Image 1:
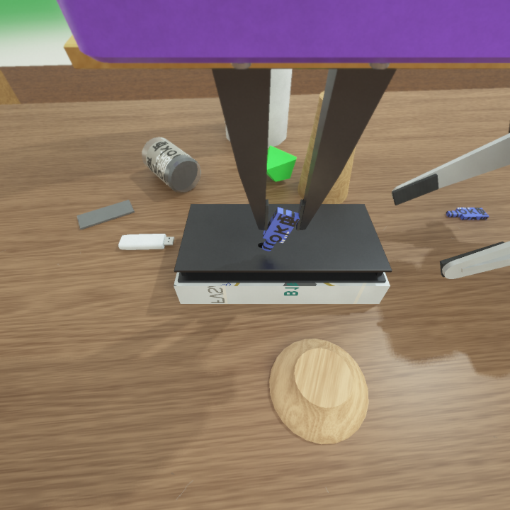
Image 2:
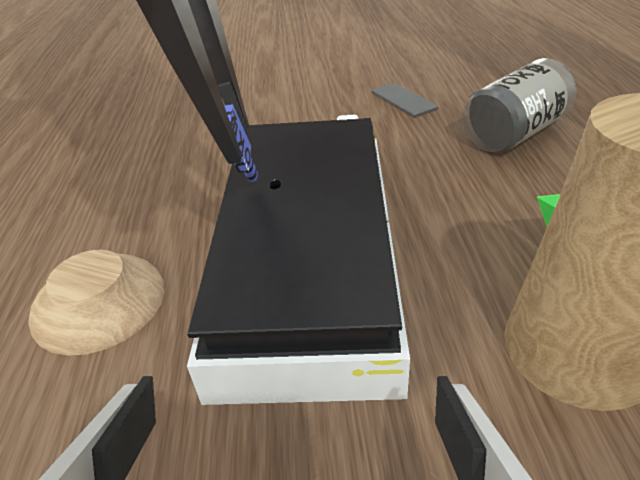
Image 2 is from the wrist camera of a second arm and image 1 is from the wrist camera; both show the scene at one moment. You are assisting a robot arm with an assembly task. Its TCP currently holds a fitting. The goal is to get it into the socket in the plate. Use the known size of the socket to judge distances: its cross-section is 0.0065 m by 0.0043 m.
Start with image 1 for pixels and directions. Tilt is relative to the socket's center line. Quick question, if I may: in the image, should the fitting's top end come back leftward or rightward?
It should come back 19° leftward.

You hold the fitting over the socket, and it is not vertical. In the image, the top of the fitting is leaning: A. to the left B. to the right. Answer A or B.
B

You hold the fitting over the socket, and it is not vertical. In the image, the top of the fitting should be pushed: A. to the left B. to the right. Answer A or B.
A

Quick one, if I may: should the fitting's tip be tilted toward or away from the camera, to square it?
Toward

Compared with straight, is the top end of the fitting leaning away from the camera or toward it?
Toward

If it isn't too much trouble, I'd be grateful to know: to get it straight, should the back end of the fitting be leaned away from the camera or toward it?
Away

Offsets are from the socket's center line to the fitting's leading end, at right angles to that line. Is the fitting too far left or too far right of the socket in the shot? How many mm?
Right, 2.1 mm

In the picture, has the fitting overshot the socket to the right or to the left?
It has overshot to the right.

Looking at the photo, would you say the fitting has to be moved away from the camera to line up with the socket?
Yes

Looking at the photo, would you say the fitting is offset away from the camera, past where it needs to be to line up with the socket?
No
